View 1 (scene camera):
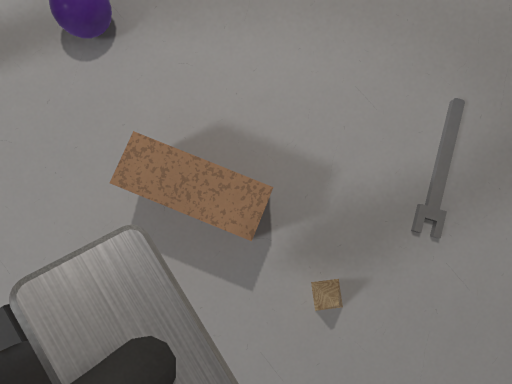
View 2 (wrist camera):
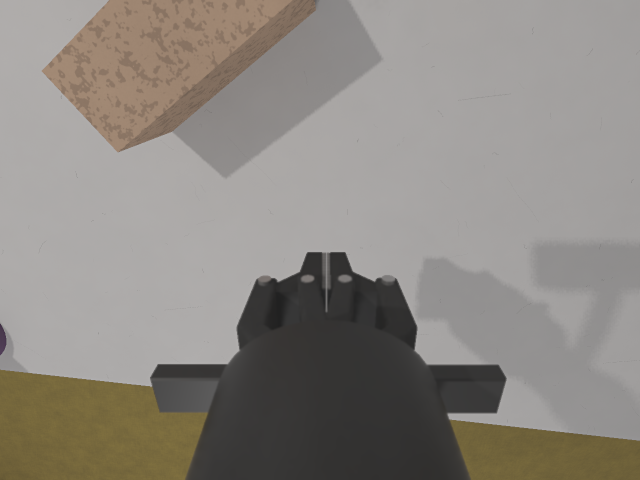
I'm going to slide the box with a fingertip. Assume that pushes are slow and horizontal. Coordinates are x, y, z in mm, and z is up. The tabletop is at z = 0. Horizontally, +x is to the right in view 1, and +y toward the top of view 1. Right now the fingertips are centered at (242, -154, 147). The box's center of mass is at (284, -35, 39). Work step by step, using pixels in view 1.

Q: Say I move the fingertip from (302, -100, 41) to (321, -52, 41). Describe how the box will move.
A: Center of mass: (198, 190)
Path: (215, 256) to (236, 207)
Looking along the push, its line passes 41 mm right of the center of mass.
Pushing on the right turns it counterclockwise.
Answer: It slides, and turns counterclockwise by about 35° (seen from above).
